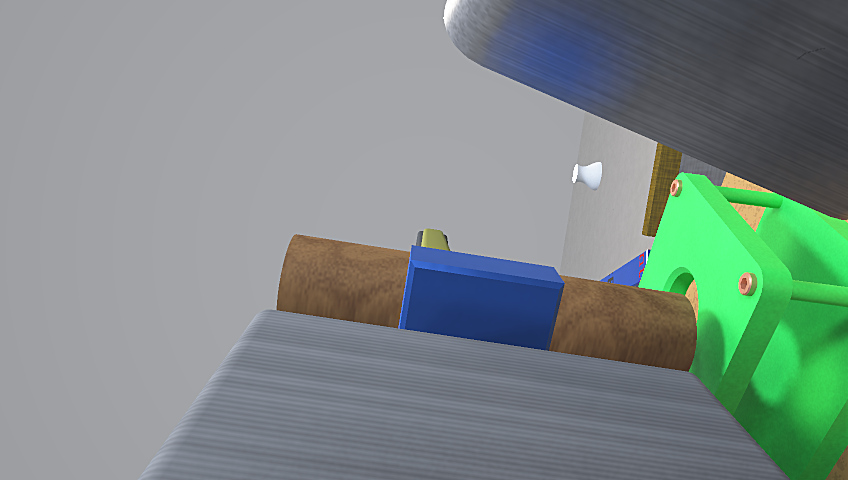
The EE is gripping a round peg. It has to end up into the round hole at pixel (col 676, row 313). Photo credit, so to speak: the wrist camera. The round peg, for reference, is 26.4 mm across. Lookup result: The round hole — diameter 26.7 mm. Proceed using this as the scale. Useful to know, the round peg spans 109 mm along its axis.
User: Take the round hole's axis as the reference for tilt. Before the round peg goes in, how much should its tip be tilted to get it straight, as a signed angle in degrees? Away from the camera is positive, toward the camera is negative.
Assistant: -3.0°
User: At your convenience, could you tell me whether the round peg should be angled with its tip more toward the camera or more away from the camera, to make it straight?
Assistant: Toward
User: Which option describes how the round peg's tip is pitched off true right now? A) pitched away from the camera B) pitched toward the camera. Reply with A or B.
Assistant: A
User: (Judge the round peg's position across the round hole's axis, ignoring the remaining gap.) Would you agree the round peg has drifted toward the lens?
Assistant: Yes
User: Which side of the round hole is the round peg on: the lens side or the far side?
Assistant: the lens side
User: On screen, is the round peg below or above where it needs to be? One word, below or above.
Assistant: below
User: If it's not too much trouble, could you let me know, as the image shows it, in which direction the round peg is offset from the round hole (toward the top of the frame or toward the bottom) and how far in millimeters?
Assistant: Toward the bottom of the frame, 8 mm
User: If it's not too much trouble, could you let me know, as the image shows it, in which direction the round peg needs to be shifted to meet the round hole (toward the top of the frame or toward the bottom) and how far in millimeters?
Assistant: Toward the top of the frame, 8 mm
